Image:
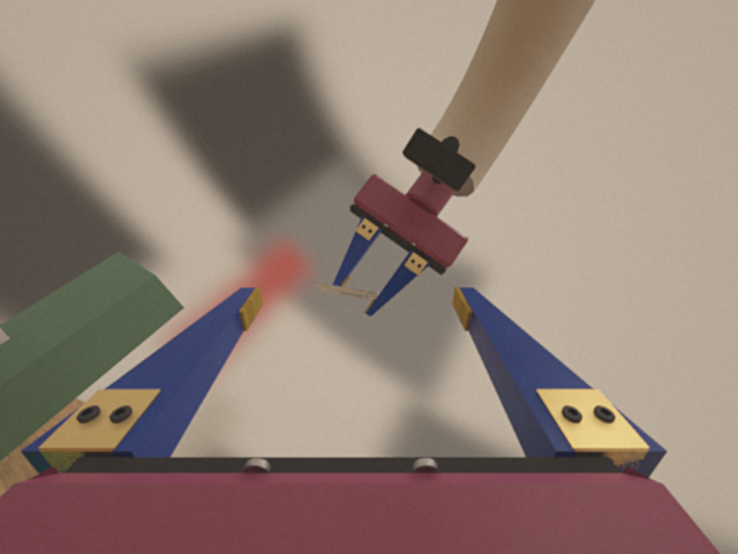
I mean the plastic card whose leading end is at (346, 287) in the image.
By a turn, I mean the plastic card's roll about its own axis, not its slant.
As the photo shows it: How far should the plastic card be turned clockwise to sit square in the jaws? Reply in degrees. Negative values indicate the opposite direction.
26.4
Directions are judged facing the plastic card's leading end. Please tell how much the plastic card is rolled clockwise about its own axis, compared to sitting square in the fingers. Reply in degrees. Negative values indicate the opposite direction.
-26.4
